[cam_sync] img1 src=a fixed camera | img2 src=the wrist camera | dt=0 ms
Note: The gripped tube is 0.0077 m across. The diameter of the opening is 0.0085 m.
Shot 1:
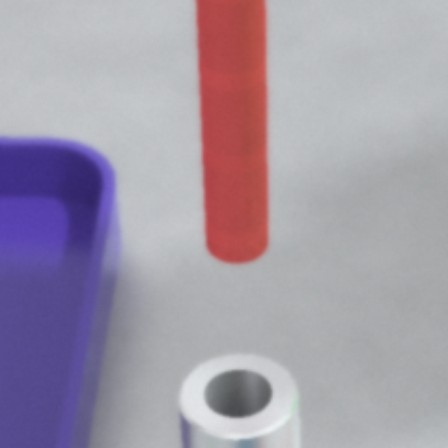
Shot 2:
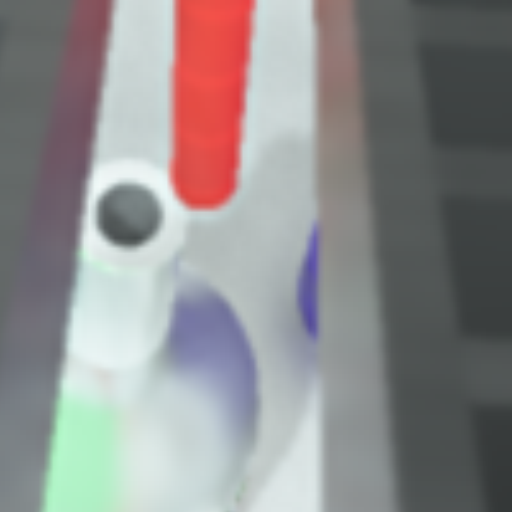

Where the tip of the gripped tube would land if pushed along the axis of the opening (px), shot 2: (190, 244)
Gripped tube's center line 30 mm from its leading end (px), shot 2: (212, 38)
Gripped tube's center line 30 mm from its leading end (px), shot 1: (232, 47)
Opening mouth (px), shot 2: (128, 214)
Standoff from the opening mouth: 17 mm
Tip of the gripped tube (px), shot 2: (203, 178)
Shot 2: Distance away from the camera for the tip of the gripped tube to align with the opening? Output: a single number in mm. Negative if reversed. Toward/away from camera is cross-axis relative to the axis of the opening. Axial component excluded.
+2
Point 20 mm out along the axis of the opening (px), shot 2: (139, 136)
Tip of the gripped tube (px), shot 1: (237, 241)
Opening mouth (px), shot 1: (238, 393)
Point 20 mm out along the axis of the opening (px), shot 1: (231, 270)
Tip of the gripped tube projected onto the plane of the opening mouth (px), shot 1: (242, 346)
